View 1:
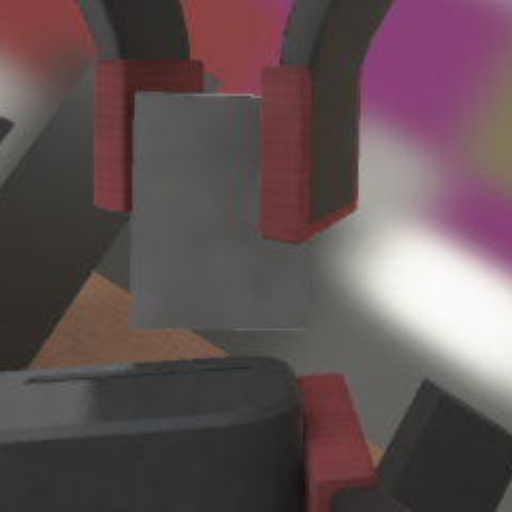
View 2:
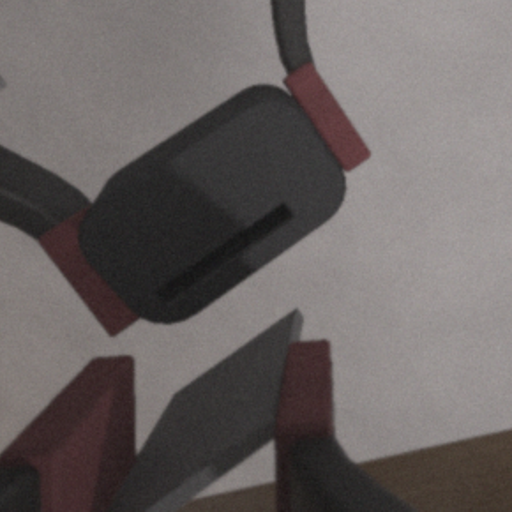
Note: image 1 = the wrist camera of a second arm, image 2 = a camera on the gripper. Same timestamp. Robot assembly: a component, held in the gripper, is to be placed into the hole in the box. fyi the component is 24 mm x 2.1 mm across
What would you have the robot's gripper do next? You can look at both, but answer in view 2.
Swing the component's back end 12 degrees right and 12 degrees farther from the camera, pivoting on its leading end. Move the component 1.9 mm left and 16.9 mm closer to the camera. Then guide it straight in.
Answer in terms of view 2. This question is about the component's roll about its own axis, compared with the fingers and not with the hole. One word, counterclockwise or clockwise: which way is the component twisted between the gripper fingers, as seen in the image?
counterclockwise
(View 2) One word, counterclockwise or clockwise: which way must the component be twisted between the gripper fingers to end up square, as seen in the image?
clockwise
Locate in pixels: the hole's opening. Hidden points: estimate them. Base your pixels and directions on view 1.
(145, 372)
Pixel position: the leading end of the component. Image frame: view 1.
(219, 327)
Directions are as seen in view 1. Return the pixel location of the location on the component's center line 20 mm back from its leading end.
(224, 183)
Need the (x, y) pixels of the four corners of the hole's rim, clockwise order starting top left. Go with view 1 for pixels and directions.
(26, 383), (35, 376), (255, 361), (255, 367)
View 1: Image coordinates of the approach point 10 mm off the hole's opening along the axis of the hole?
(145, 278)
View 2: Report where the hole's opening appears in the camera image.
(224, 254)
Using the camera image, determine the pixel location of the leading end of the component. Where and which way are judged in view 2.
(240, 354)
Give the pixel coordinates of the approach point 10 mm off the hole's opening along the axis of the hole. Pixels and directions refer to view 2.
(225, 286)
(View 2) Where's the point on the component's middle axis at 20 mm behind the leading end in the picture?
(209, 426)
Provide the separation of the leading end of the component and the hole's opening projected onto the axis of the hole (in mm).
2.0
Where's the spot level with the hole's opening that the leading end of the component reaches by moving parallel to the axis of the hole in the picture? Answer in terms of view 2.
(239, 347)
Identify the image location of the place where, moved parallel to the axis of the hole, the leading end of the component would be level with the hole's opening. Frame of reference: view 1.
(219, 342)
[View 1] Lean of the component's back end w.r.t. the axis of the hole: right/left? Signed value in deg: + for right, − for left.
+2
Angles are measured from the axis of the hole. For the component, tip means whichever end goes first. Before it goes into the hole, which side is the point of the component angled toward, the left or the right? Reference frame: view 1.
It's angled toward the left.
